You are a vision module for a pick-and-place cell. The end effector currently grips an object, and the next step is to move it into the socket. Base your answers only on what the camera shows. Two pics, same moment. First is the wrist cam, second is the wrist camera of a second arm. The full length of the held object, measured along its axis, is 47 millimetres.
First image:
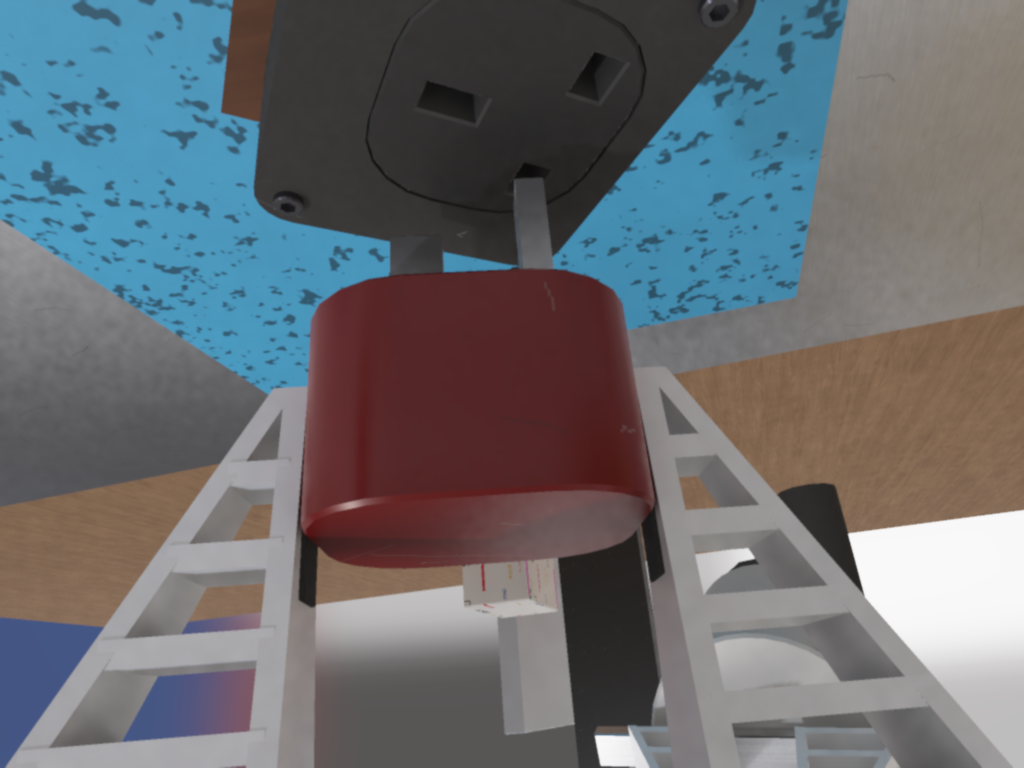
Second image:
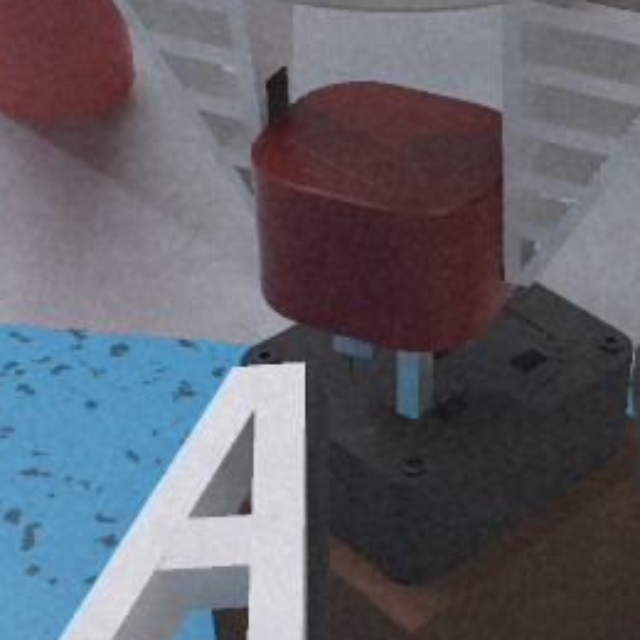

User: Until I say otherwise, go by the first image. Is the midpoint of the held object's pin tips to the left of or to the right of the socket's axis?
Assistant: Left
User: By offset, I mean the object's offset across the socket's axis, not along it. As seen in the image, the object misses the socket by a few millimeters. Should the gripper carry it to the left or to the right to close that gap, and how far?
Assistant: To the right, 6.9 mm
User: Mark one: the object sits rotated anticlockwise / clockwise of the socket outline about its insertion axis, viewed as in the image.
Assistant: anticlockwise
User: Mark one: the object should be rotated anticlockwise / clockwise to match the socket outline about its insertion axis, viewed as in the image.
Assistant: clockwise
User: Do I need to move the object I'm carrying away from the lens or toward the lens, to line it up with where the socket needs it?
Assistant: I need to move it toward the lens.
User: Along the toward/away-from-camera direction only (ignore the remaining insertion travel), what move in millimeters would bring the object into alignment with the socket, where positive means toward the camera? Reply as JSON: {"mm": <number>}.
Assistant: {"mm": 15.6}
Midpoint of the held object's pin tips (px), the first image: (464, 239)
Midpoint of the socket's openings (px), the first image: (501, 118)
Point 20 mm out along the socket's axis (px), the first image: (512, 232)
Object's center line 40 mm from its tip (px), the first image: (478, 482)
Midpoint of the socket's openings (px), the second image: (456, 360)
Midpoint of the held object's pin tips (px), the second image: (393, 361)
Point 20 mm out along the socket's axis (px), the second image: (458, 278)
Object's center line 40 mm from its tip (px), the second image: (391, 178)
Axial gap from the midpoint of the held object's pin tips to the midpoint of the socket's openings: 9.1 mm
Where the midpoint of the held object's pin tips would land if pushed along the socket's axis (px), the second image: (394, 398)
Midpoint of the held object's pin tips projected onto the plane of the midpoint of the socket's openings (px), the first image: (461, 193)
